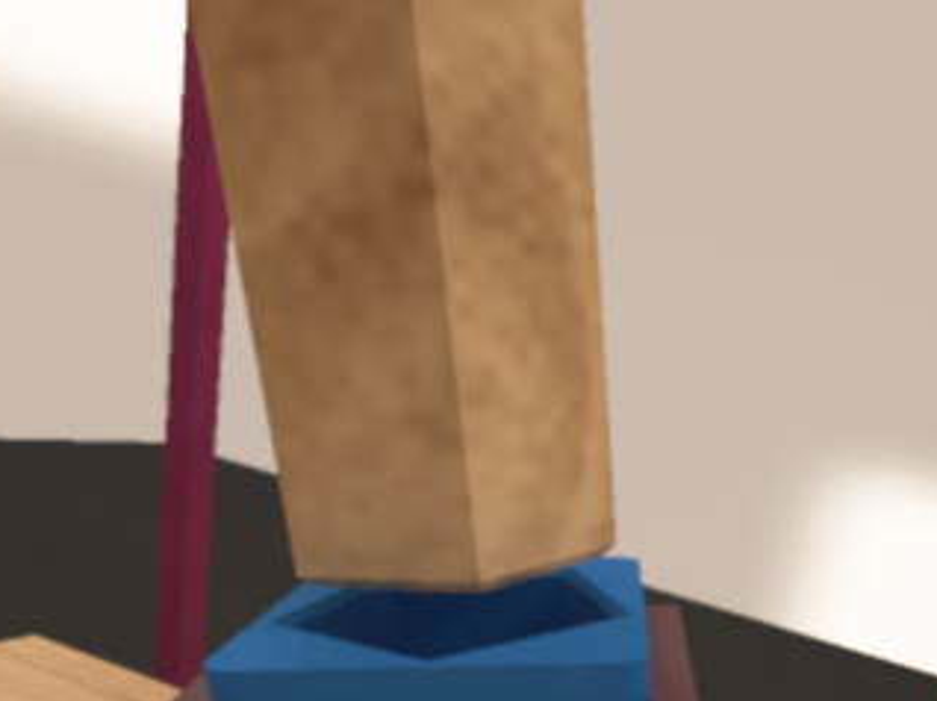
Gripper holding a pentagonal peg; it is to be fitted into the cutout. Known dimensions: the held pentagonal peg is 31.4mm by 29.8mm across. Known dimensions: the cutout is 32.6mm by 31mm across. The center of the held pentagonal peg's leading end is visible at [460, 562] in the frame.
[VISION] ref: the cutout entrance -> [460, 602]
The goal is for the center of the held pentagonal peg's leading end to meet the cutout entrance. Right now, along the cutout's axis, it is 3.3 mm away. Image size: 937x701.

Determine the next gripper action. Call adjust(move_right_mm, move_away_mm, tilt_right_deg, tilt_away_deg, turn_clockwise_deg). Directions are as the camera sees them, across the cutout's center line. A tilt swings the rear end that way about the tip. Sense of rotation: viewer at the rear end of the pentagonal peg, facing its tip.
adjust(-0.3, -4.0, 2, -2, 16)
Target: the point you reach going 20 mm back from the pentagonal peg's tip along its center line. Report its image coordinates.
[435, 358]
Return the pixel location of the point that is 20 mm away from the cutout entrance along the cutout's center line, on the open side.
[441, 396]
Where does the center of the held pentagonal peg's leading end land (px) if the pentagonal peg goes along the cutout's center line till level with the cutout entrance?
[463, 592]
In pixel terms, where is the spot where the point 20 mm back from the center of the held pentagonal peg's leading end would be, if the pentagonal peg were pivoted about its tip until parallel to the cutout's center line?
[441, 358]
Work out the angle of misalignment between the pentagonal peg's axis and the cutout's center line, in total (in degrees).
2.5
